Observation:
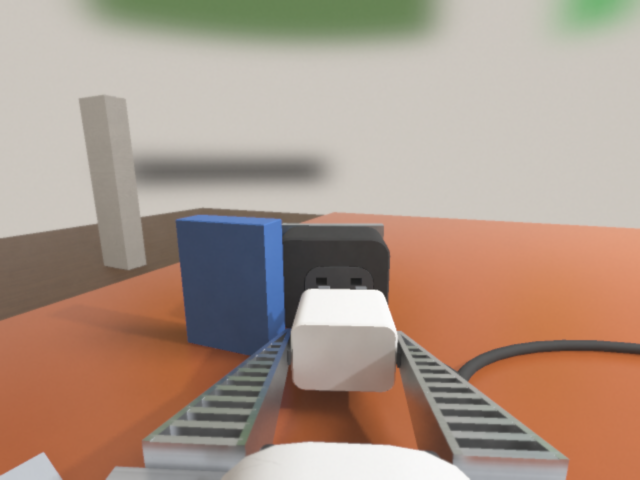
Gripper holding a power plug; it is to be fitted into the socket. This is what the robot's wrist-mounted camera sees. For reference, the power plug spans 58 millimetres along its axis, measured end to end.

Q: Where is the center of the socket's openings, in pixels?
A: (338, 295)
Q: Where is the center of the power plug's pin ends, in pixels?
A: (342, 304)
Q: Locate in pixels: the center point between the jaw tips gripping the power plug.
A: (343, 336)
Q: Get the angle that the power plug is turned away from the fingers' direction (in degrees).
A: 0
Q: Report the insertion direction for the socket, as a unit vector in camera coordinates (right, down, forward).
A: [0.06, -0.22, 0.97]
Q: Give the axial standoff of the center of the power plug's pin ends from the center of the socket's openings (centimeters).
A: 1.17
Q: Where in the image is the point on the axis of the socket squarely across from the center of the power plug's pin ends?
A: (338, 302)
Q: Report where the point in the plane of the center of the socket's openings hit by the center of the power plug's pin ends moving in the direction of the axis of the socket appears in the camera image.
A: (342, 296)
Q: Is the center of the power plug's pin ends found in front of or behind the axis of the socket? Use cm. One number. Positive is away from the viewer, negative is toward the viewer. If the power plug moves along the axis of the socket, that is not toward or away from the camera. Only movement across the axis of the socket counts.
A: +0.07
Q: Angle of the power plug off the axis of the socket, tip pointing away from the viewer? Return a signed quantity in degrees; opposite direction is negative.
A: 0
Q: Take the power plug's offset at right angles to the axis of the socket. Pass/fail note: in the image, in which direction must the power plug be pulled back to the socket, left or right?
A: Left
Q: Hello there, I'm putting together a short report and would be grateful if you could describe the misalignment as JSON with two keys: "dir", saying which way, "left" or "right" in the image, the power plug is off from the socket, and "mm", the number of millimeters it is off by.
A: {"dir": "right", "mm": 2.2}
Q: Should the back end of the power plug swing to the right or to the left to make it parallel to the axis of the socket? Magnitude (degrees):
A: 0°
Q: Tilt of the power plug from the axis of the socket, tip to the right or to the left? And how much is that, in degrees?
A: 0°
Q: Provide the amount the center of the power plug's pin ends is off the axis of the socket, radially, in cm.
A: 0.23
